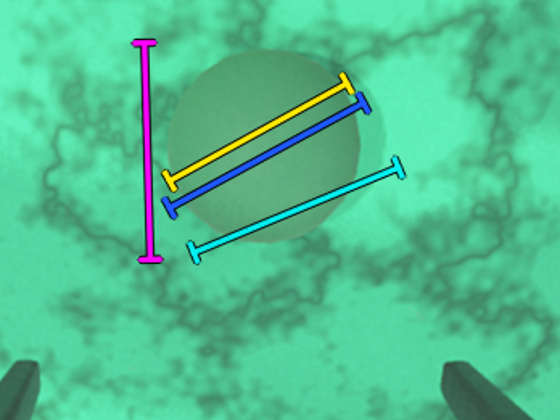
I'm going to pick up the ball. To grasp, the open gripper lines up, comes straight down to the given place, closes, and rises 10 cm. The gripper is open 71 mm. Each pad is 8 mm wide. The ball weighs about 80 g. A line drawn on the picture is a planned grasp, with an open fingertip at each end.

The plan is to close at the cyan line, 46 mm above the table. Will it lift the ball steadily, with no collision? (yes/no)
no
